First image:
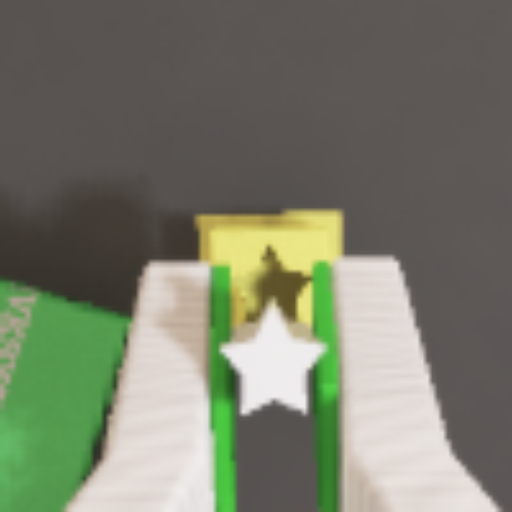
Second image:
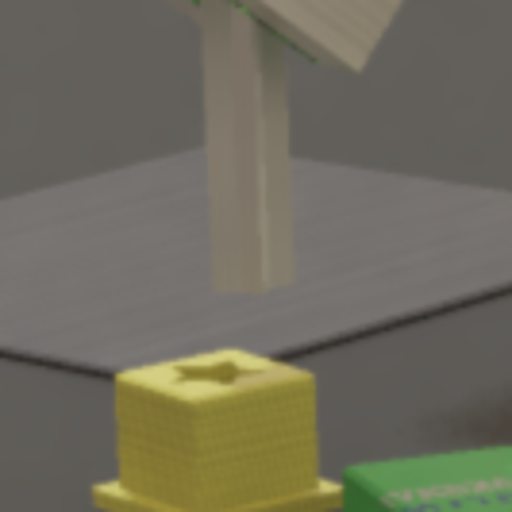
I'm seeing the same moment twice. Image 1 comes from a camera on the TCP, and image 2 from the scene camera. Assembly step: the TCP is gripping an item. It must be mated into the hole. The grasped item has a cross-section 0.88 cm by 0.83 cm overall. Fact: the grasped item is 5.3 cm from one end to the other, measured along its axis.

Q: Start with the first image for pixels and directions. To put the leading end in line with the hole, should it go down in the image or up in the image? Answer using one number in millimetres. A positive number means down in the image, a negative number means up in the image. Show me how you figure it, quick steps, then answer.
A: Leading end at (272, 338), hole at (270, 291)
Gap along the axis ≈ 8.3 mm
Pushed straight in, it lands at (272, 335)
Its miss has a component of 43.9 px down in the image
Scale that way ≈ 8.75 px/mm
Offset = 43.9 / 8.75 = 5.0 mm
Final answer: -5.0
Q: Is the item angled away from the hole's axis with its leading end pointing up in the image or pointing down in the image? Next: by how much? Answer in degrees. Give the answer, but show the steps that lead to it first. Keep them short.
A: Leading end at (272, 338)
50 mm back along its center line: (273, 363)
If it were straight, that would be at (273, 363)
The difference has a component of 0.0 px up in the image
At about 12.7 px/mm, that's 0.0 / 12.7 = 0.0 mm
Its tail end leans asin(0.0 / 50) = 0° that way
Final answer: 0 degrees
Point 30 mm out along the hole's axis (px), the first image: (270, 295)
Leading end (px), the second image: (249, 286)
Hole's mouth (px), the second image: (213, 373)
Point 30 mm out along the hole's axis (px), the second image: (201, 86)
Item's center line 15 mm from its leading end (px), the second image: (243, 142)
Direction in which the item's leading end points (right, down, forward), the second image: [0.06, 0.97, 0.26]
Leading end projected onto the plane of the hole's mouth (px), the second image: (253, 364)
